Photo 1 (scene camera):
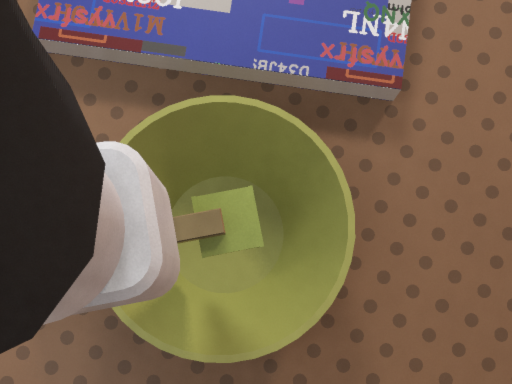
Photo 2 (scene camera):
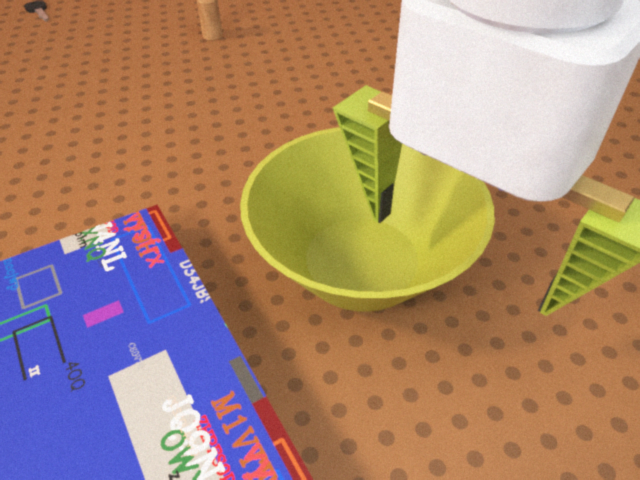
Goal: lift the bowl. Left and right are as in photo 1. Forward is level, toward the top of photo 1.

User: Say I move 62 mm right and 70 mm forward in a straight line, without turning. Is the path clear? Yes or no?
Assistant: No
